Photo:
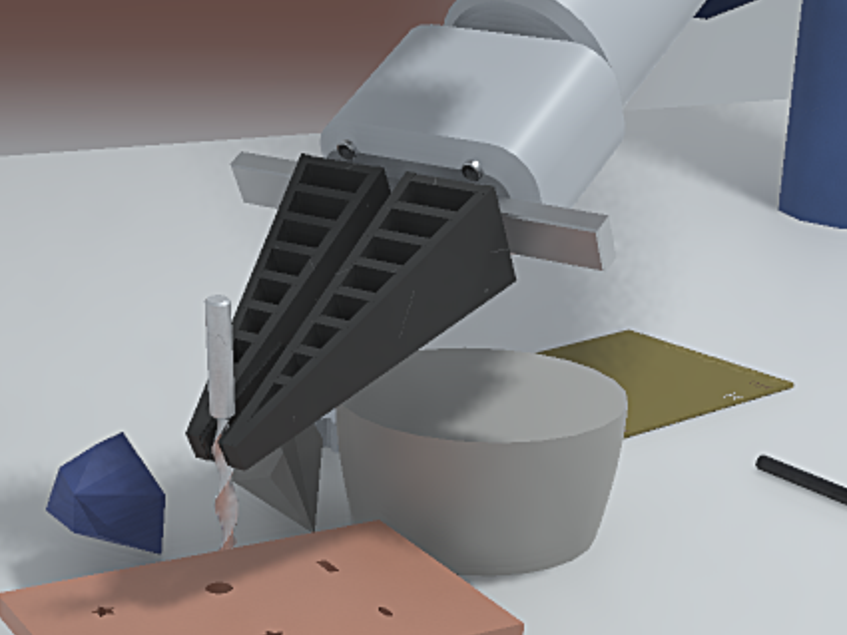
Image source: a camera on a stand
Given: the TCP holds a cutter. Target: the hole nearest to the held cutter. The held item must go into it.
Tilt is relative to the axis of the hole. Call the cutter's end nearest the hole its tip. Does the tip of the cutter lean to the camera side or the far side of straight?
It leans to the far side, by 6°.

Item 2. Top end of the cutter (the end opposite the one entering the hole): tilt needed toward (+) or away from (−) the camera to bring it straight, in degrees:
-6°

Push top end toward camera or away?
away

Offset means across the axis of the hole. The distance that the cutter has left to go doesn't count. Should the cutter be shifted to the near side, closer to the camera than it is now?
Yes

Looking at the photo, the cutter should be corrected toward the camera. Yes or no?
Yes

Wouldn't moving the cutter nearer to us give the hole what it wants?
Yes

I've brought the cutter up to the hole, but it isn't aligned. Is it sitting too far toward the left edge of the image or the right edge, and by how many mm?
The right edge, 2.1 mm
